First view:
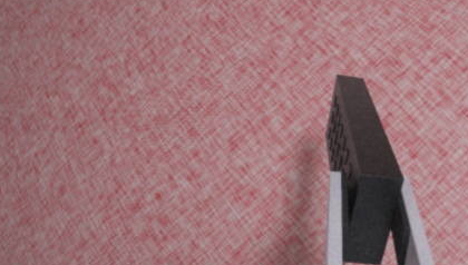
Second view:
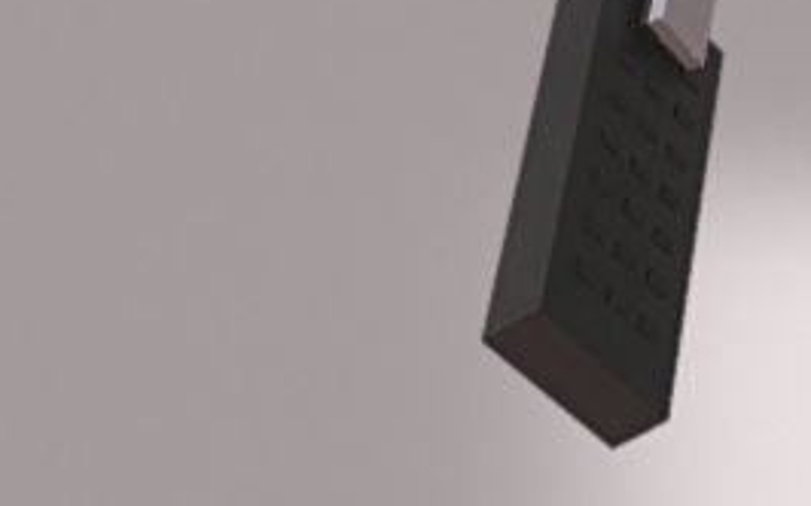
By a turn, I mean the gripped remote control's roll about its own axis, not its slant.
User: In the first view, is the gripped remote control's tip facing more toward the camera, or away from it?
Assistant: Away
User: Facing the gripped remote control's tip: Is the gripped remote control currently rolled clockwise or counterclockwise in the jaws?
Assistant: Counterclockwise
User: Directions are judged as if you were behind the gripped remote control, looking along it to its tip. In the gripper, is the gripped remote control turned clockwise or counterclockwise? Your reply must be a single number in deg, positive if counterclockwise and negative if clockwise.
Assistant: -6
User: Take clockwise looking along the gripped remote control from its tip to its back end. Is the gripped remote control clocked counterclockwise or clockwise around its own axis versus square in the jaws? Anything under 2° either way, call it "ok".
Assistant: Counterclockwise
